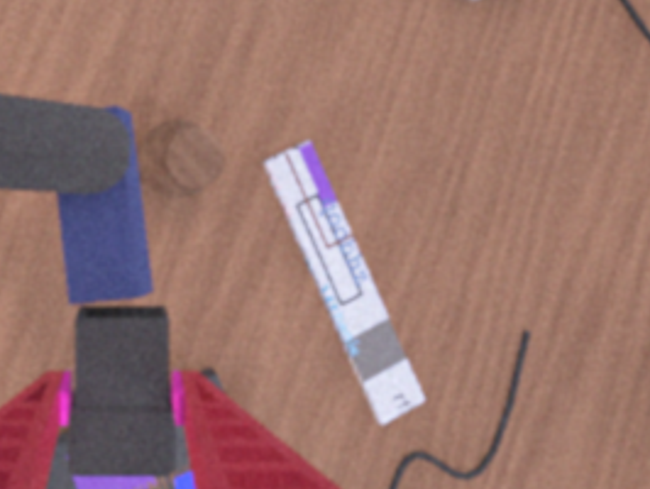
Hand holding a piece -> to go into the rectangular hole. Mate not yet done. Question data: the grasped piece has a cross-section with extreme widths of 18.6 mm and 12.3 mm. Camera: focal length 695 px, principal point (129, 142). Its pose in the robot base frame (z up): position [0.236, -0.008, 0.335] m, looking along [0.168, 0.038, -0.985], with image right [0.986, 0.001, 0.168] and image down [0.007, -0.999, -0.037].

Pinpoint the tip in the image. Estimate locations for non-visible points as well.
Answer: (112, 298)

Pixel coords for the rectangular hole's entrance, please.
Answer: (122, 311)

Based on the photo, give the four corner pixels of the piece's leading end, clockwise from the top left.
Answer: (68, 305), (86, 299), (153, 292), (140, 298)

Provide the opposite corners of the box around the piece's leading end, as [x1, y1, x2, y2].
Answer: [68, 292, 153, 305]

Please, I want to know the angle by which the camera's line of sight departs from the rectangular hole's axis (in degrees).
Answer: 79

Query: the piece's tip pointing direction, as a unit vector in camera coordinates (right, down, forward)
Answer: [0.12, 0.98, -0.13]

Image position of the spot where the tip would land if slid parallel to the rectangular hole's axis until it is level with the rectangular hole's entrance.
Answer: (112, 311)

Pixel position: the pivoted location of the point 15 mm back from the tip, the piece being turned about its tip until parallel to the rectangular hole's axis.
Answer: (112, 238)

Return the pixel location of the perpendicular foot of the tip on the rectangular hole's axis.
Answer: (122, 298)

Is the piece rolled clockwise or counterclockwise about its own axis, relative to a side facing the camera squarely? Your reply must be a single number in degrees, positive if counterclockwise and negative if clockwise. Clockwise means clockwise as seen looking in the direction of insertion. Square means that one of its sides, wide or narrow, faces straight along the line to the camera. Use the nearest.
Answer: -19

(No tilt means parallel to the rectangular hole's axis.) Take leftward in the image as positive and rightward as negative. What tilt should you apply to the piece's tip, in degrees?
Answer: 7°

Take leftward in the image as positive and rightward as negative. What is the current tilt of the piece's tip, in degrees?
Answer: -7°

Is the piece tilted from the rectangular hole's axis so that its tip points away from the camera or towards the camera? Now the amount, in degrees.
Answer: 5° towards

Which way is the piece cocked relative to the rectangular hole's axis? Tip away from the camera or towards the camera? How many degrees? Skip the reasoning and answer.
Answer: 5° towards

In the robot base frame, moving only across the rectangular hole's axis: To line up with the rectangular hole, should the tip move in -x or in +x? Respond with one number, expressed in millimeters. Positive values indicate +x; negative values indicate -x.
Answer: 2.6

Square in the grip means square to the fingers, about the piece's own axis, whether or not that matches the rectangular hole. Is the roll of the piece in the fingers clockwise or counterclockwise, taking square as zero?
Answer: clockwise

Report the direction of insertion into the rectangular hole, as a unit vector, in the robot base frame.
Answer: [0.00, -1.00, 0.00]

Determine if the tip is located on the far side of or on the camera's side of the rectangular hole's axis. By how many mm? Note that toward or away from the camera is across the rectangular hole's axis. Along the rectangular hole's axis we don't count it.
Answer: Hard to tell from this view: probably between 5.0 mm to the camera's side and 9.0 mm to the far side. I'd look again from closer, or from another side.

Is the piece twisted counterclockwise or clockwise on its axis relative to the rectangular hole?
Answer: clockwise

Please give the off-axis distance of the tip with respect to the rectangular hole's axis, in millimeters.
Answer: 2.6
